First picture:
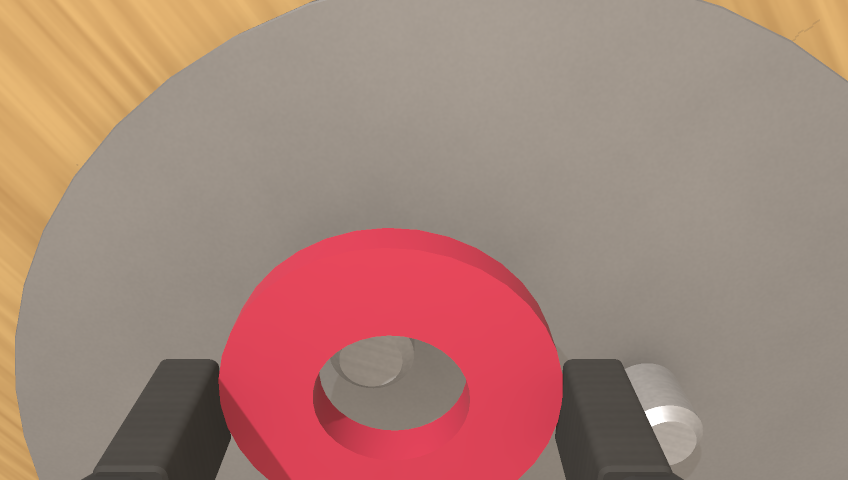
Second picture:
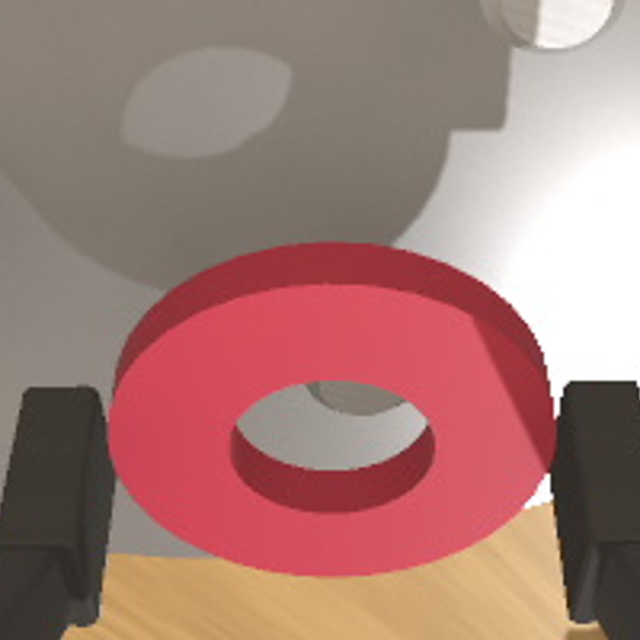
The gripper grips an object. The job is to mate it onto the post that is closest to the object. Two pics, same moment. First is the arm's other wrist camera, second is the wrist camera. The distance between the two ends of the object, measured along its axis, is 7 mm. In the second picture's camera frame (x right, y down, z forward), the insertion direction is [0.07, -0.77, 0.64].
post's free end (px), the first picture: x=370, y=361
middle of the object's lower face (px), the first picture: x=393, y=373
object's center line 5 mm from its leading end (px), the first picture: x=392, y=392
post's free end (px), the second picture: x=363, y=387
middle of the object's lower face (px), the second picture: x=331, y=407
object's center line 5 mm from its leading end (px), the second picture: x=331, y=438
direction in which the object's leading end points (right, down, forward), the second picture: [0.07, -0.77, 0.64]
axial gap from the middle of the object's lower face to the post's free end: 3.4 mm
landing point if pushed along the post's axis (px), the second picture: x=331, y=387
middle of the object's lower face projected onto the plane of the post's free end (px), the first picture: x=394, y=361
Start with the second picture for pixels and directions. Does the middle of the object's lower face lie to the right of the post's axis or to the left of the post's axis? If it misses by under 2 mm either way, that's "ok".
left
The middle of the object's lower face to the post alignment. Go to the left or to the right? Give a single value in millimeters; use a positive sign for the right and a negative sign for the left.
4.0
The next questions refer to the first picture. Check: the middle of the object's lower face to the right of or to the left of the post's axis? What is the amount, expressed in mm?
4.0 mm right
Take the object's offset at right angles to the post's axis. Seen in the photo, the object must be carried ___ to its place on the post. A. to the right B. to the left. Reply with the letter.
B
